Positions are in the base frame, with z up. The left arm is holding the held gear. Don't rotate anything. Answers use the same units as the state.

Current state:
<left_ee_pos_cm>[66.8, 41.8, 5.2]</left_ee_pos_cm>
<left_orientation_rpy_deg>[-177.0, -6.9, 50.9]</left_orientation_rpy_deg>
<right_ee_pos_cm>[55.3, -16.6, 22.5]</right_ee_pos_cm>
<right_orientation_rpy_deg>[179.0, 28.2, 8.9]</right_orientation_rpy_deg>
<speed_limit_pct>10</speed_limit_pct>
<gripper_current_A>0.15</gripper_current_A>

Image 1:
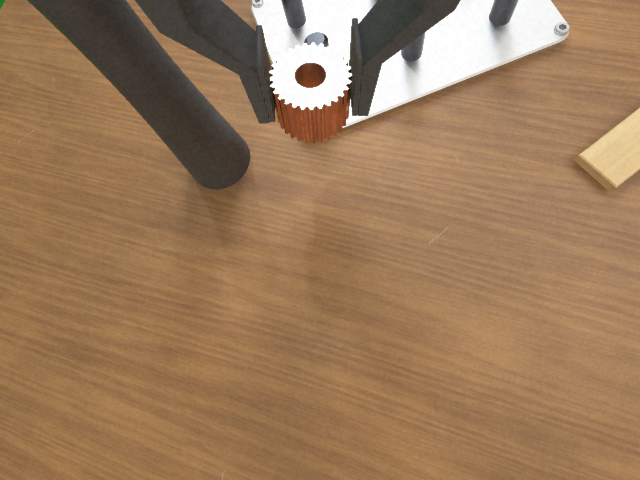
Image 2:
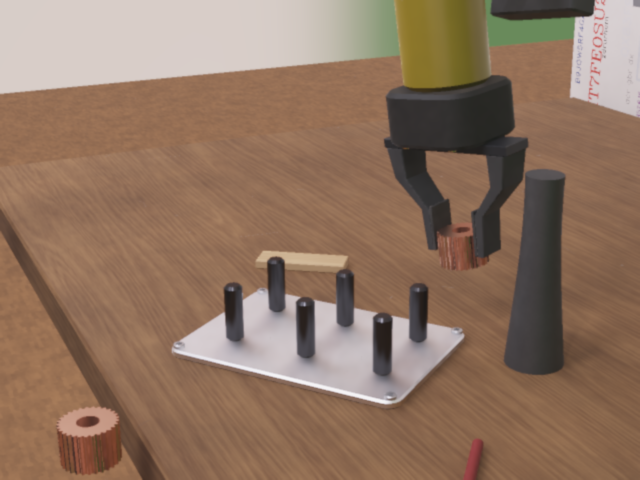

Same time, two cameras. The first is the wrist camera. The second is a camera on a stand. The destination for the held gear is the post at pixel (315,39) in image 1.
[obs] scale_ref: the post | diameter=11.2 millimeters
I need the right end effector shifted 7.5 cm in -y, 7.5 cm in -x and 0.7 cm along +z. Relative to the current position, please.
[-7.5, -7.5, 0.7]
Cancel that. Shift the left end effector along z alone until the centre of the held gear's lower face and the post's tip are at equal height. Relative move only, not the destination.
[0.0, 0.0, -0.4]
